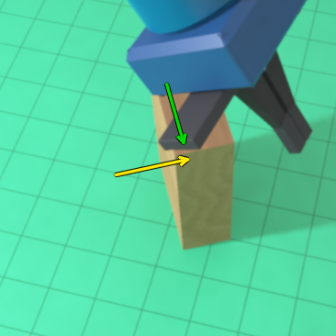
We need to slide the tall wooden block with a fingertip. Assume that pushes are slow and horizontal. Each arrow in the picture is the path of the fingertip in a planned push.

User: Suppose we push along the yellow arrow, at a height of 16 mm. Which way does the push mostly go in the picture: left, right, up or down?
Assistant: right

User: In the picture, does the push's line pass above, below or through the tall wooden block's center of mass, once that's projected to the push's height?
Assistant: Above it

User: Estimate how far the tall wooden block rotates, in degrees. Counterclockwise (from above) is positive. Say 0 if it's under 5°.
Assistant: -29
